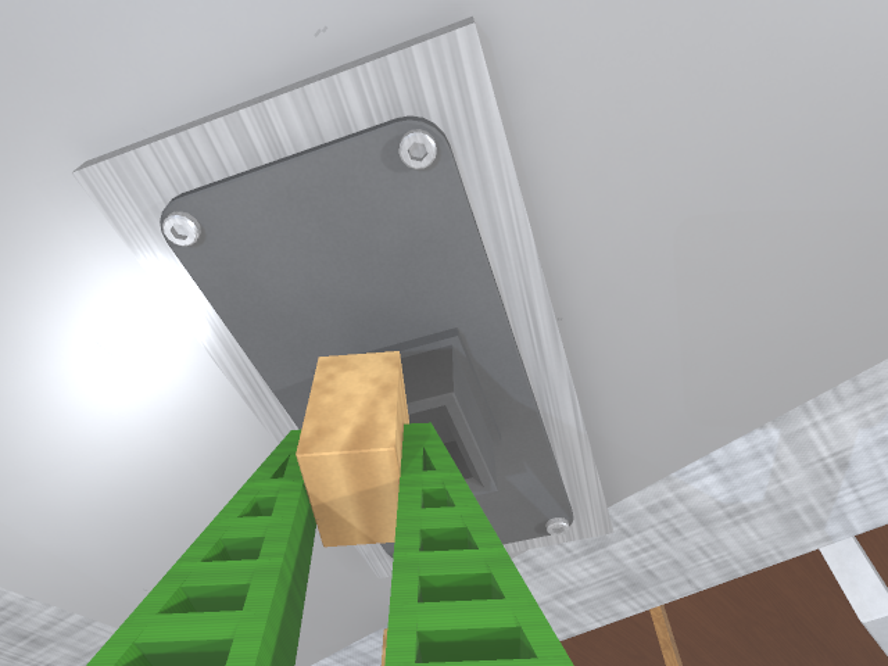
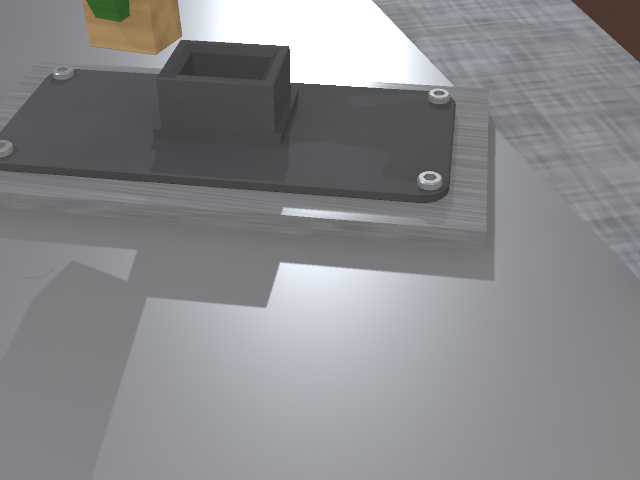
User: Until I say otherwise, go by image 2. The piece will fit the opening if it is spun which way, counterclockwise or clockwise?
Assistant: counterclockwise
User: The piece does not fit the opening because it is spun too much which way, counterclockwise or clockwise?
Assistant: clockwise
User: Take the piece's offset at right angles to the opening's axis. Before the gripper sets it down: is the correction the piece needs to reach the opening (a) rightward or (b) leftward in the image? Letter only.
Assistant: a
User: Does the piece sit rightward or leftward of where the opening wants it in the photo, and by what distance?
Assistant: Leftward, 25.0 mm
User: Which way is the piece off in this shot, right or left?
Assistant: It's off to the left.
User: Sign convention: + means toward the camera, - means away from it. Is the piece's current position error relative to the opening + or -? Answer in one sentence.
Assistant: The error is -.
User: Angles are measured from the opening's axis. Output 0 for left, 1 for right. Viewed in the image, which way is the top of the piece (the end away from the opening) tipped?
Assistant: 0
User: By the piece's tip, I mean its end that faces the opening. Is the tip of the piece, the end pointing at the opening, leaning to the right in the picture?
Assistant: Yes
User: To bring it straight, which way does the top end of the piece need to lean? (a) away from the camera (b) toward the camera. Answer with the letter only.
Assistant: b
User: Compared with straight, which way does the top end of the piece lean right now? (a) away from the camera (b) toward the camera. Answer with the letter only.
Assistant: a
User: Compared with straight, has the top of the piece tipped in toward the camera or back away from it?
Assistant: It has tipped 3 degrees back away from the camera.
